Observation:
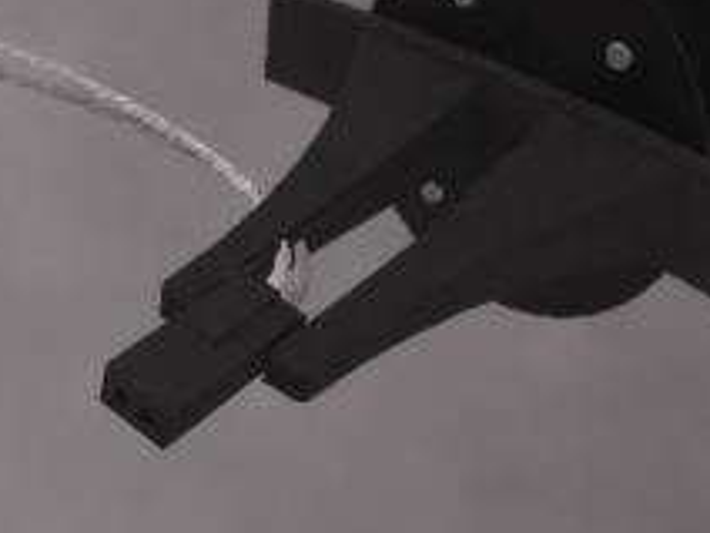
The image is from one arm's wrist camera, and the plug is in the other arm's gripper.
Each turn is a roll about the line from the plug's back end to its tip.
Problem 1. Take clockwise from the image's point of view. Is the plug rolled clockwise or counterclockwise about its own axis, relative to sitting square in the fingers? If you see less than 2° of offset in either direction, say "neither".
clockwise

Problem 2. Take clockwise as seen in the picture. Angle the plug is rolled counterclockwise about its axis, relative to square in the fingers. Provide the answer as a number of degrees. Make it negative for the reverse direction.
-6
